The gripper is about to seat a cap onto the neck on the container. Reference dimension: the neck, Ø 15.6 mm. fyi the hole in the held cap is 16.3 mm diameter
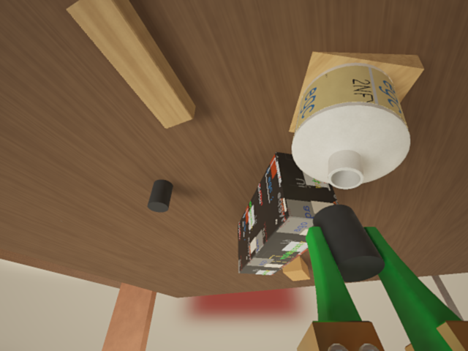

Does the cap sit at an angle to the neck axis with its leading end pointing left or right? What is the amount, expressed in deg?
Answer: left, 20 degrees
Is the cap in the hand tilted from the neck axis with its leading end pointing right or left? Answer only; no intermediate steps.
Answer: left
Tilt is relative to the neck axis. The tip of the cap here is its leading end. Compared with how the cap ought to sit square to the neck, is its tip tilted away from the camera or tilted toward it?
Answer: Away from the camera
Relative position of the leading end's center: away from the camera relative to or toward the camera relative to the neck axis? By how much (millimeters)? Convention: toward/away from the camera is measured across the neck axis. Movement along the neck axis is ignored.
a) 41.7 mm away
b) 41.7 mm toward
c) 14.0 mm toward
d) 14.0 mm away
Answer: d
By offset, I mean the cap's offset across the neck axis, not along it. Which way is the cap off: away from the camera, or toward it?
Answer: away
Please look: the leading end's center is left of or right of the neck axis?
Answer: left
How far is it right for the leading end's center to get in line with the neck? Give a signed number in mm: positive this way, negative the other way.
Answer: +5.5
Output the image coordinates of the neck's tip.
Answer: (345, 179)
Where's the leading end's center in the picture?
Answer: (332, 218)
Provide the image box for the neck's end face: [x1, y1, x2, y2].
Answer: [327, 168, 363, 189]
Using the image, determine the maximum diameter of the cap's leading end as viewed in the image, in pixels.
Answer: 42 px
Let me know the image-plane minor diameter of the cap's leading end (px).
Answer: 25 px
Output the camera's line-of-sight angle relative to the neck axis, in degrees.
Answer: 49 degrees
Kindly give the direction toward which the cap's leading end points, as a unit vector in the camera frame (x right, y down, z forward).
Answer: [0.00, -0.61, 0.80]
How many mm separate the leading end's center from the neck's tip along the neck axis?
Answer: 13.7 mm
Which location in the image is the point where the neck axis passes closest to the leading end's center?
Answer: (345, 202)
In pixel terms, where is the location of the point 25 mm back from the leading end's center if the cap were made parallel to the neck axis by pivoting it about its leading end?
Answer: (331, 268)
